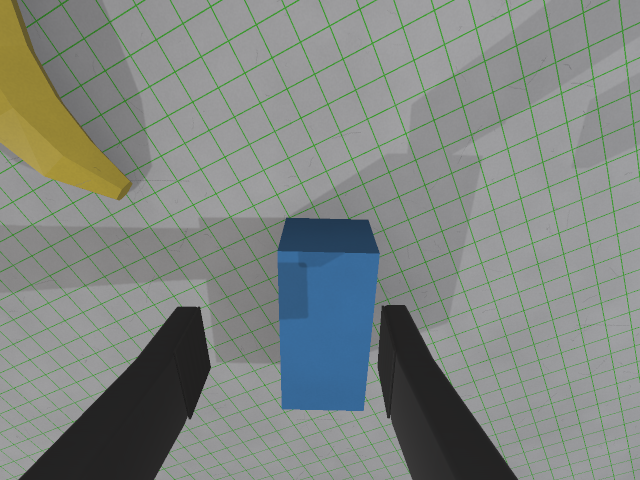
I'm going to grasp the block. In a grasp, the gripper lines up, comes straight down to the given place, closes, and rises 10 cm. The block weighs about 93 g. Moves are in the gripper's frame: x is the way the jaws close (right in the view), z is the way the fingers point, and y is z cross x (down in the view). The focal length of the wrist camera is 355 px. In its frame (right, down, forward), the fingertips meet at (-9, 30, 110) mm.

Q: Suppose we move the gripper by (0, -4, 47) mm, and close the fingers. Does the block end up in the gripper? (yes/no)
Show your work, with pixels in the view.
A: Open fingertips: (237, 258) and (363, 257)
Their height above the table: 15 mm
Way in: a finger hits the block at (372, 253).
Answer: no

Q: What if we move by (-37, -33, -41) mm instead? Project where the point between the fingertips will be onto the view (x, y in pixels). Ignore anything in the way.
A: (45, 340)

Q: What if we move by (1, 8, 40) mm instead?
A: (303, 290)
